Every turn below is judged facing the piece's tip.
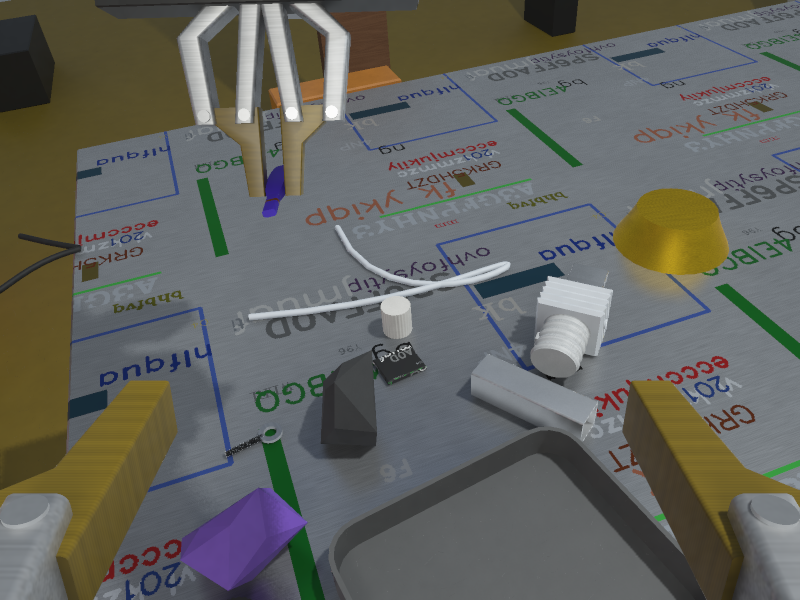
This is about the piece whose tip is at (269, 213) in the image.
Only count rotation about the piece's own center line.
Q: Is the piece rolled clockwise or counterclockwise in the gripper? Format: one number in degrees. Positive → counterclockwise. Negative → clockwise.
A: 12
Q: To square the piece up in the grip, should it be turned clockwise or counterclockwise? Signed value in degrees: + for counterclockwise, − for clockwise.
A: -12
